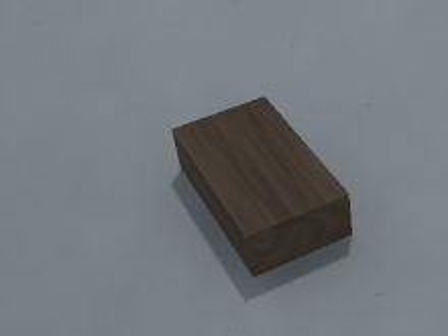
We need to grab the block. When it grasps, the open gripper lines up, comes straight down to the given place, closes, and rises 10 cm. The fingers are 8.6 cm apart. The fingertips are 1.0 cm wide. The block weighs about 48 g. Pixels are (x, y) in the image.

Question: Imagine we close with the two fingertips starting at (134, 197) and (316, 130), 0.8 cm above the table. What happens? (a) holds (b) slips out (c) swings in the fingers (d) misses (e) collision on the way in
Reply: a
